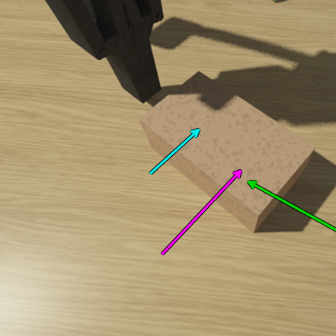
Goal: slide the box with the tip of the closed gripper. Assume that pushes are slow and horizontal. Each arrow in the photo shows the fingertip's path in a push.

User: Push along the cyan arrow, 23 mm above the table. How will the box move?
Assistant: It slides, and turns clockwise by about 20° (seen from above).
